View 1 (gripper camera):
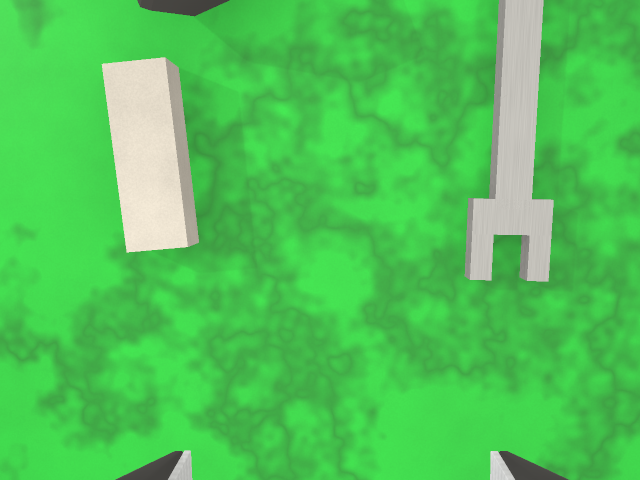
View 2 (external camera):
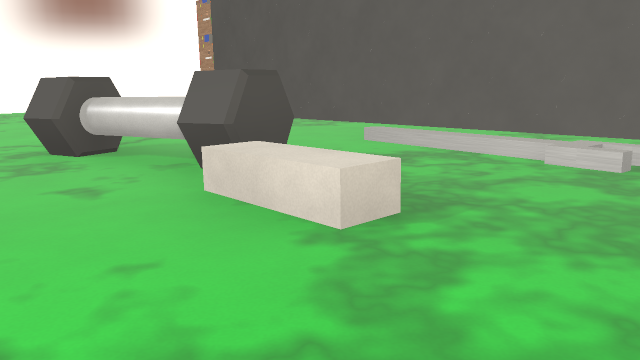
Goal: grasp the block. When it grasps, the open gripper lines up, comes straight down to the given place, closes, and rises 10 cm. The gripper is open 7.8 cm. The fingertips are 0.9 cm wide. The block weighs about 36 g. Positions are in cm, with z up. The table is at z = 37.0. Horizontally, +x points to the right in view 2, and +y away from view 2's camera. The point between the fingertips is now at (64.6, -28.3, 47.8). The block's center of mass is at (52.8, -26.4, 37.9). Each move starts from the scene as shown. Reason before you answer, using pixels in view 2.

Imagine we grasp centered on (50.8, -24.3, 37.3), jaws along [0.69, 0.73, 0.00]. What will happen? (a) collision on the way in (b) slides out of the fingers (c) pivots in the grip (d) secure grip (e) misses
Open fingertips: (156, 199) and (311, 169)
Their height above the table: 0.3 cm
Way in: clear.
The fingers overlap it by 1.5 cm from their tips.
Width at the pads: 2.7 cm
Once gripped, the pads press on it head-on.
Weight: about 36 g
Center of mass: (290, 176), 2.9 cm horizontally from the middle of where it's gripped
The pads can hold that.
Answer: d

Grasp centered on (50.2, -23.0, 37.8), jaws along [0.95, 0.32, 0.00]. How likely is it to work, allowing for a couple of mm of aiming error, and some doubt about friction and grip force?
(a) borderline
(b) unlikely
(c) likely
Open fingertips: (139, 173) and (319, 160)
Their height above the table: 0.8 cm
Way in: clear.
The fingers overlap it by 1.1 cm from their tips.
They only catch its edge, so the first finger pushes it aside.
Answer: b

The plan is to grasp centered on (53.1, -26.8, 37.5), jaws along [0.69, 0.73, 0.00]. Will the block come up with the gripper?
Open fingertips: (207, 209) and (367, 173)
Their height above the table: 0.5 cm
Way in: clear.
The fingers overlap it by 1.3 cm from their tips.
Width at the pads: 2.7 cm
Once gripped, the pads press on it about 5° from head-on.
Weight: about 36 g
Center of mass: (290, 176), 0.6 cm horizontally from the middle of where it's gripped
The pads can hold that.
Answer: Yes.

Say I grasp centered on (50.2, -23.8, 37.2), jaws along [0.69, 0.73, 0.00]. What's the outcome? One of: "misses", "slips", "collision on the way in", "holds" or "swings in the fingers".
Open fingertips: (146, 197) and (299, 169)
Their height above the table: 0.2 cm
Way in: clear.
The fingers overlap it by 1.6 cm from their tips.
Width at the pads: 2.6 cm
Once gripped, the pads press on it head-on.
Weight: about 36 g
Center of mass: (290, 176), 3.8 cm horizontally from the middle of where it's gripped
The pads can hold that.
Answer: holds

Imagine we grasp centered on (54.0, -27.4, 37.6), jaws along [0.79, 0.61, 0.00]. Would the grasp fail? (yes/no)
Open fingertips: (222, 207) and (402, 175)
Their height above the table: 0.6 cm
Way in: clear.
The fingers overlap it by 1.2 cm from their tips.
Width at the pads: 2.7 cm
Once gripped, the pads press on it about 5° from head-on.
Weight: about 36 g
Center of mass: (290, 176), 1.6 cm horizontally from the middle of where it's gripped
The pads can hold that.
Answer: no

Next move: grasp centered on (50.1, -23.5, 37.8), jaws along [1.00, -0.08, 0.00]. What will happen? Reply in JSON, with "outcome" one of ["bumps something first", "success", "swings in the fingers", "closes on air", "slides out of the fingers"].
Open fingertips: (141, 167) and (321, 166)
Their height above the table: 0.8 cm
Way in: clear.
The fingers overlap it by 1.0 cm from their tips.
They meet a corner or a slope.
That's too steep for friction to hold.
Answer: {"outcome": "slides out of the fingers"}
